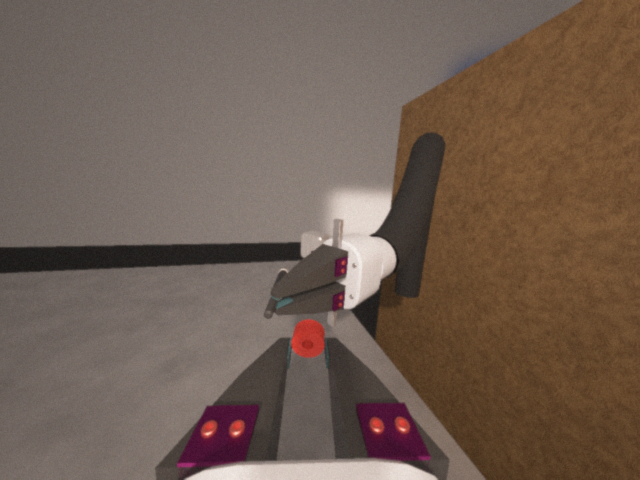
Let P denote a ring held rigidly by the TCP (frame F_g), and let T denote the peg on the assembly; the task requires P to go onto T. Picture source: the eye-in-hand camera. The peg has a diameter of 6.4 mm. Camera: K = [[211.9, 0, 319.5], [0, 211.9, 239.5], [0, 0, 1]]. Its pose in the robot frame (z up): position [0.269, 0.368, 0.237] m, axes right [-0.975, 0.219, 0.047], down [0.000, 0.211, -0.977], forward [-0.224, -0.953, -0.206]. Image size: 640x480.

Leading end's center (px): (309, 332)
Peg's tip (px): (267, 315)
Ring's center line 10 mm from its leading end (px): (307, 344)
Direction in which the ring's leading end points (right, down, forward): [0.05, -0.31, 0.95]
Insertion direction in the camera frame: [-0.04, -0.20, 0.98]
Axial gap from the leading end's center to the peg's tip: 14 mm
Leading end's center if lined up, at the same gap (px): (263, 327)
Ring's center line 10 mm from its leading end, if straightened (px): (309, 342)
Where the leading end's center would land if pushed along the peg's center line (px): (309, 319)
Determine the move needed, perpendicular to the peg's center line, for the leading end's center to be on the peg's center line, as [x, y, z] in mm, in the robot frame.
[28.9, -5.3, 2.5]
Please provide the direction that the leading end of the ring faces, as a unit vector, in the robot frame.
[-0.26, -0.96, 0.11]
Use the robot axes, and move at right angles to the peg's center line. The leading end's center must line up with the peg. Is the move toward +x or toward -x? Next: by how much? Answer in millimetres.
29 mm +x
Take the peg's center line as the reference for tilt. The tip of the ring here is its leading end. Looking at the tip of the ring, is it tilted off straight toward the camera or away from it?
Toward
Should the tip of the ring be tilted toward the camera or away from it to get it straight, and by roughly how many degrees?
Away from the camera, 8°
